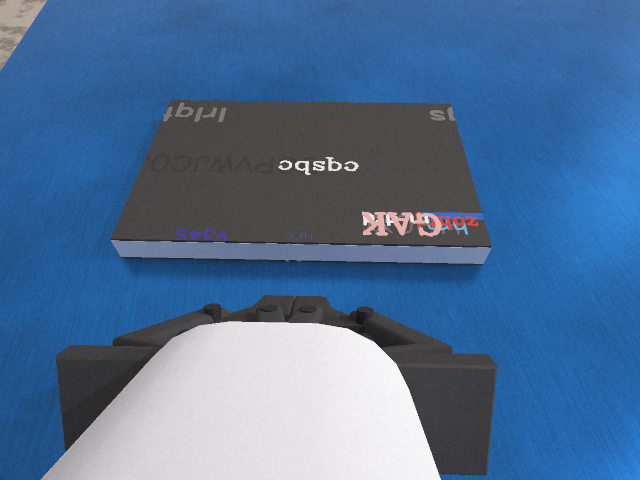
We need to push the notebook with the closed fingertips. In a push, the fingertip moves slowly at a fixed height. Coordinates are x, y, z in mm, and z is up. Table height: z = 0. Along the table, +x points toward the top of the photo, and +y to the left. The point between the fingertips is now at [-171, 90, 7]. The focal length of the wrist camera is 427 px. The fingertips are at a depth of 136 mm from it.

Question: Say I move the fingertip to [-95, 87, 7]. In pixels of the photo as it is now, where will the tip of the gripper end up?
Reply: [308, 164]

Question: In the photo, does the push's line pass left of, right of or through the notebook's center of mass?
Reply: Through it

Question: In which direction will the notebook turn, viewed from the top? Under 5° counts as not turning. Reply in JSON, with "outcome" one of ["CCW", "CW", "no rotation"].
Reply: {"outcome": "no rotation"}

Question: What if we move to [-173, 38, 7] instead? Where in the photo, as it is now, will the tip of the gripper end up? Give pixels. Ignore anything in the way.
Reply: [458, 329]
